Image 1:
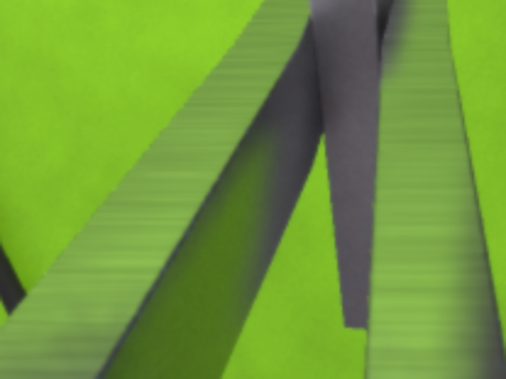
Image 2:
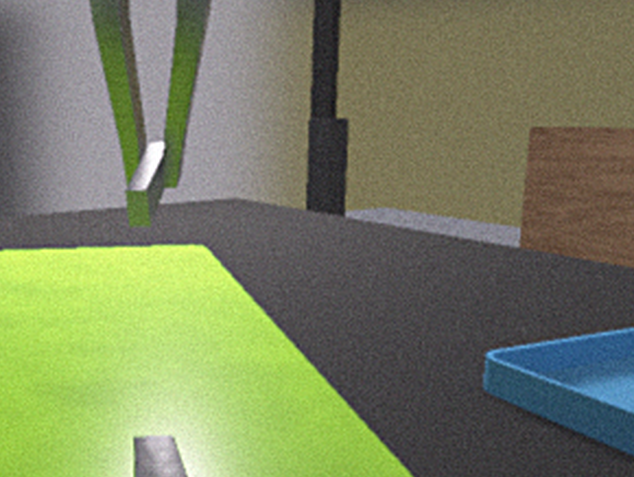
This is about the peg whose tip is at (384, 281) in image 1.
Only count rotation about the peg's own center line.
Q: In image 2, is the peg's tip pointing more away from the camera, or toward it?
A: toward

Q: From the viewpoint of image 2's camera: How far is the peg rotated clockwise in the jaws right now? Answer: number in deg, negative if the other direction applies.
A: -6

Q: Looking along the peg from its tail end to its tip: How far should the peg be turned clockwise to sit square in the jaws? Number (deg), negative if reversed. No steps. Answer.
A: -6
